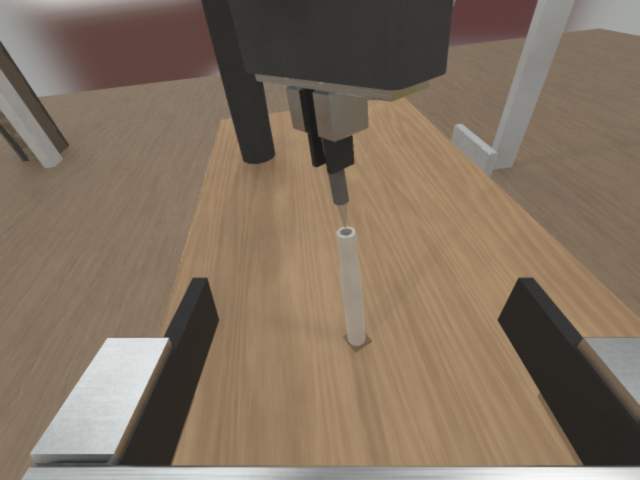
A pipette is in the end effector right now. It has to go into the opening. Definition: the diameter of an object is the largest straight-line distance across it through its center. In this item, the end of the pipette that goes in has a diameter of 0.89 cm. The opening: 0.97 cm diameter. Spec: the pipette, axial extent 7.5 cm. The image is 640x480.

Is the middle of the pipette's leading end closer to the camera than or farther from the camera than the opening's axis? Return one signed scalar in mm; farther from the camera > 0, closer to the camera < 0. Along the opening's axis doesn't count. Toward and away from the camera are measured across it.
-0.1
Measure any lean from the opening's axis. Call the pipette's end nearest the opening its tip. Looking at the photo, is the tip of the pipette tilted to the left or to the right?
To the right.
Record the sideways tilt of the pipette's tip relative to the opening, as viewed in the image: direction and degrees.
Right, 3°
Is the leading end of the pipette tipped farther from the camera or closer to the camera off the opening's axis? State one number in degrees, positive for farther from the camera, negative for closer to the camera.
-2
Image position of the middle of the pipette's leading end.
(345, 227)
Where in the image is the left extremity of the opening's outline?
(339, 232)
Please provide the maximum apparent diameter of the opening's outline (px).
12 px
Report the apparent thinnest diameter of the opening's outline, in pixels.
7 px
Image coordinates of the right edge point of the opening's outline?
(352, 231)
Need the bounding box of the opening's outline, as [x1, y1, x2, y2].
[339, 228, 352, 235]
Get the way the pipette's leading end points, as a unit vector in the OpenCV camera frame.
[0.19, 0.80, 0.57]
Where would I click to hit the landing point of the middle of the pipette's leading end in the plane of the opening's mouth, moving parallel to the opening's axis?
(346, 231)
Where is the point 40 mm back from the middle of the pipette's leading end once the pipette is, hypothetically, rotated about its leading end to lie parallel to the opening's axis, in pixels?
(341, 180)
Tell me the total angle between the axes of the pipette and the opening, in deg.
4°
